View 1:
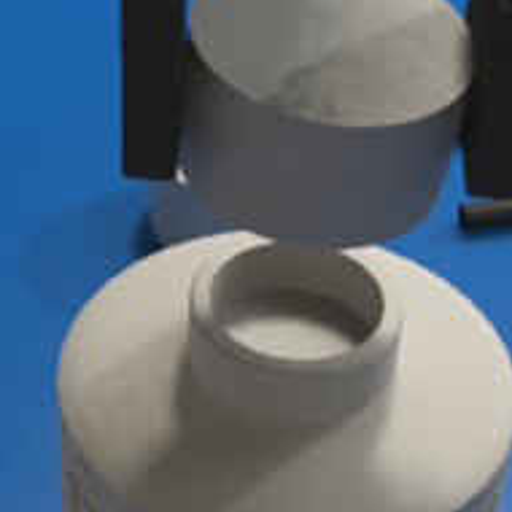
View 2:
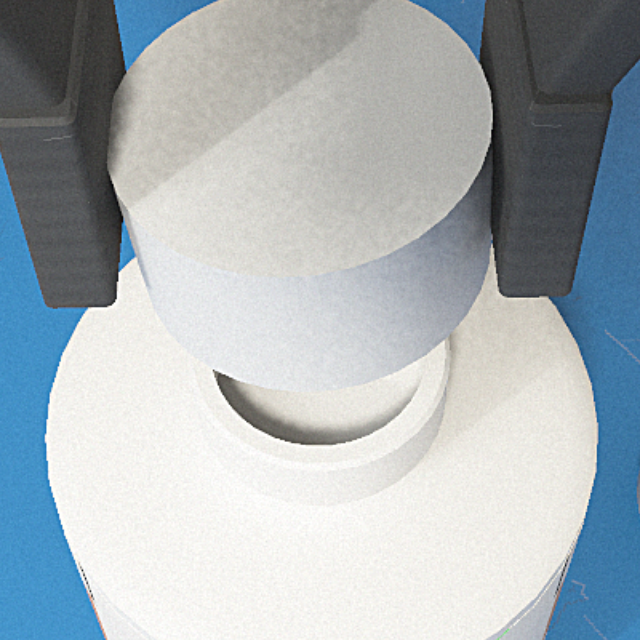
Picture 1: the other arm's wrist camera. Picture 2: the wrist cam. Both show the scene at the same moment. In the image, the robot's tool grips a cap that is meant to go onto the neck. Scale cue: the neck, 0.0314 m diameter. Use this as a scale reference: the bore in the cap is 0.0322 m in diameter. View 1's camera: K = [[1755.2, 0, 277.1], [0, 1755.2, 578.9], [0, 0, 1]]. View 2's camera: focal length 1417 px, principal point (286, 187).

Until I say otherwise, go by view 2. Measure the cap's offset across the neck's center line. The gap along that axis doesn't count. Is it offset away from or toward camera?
Toward
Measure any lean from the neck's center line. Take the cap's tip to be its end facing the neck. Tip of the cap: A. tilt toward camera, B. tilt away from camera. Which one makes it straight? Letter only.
B
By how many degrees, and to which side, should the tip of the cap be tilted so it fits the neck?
4° to the left
